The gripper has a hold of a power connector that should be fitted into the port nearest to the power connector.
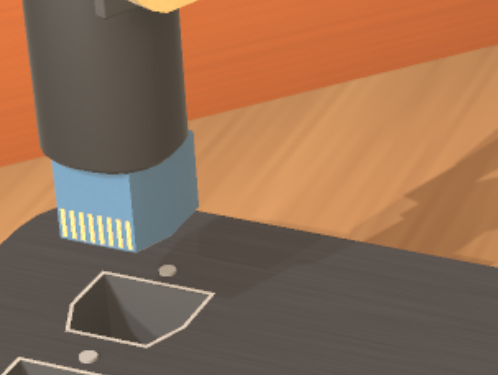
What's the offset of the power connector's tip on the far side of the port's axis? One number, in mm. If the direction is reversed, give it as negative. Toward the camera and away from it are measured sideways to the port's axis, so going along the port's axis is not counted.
+0.1
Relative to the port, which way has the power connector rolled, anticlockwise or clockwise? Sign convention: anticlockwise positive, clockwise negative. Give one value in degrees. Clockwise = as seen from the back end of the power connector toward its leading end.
0
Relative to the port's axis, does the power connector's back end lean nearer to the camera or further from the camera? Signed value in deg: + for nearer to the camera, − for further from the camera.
0
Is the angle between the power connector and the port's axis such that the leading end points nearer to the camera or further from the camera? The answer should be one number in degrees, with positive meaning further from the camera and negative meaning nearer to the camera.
0
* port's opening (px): (132, 310)
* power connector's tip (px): (123, 222)
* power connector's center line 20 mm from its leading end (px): (106, 58)
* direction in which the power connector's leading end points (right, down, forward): [-0.03, 0.85, 0.53]
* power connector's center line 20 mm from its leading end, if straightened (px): (106, 58)
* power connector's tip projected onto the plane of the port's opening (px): (132, 310)
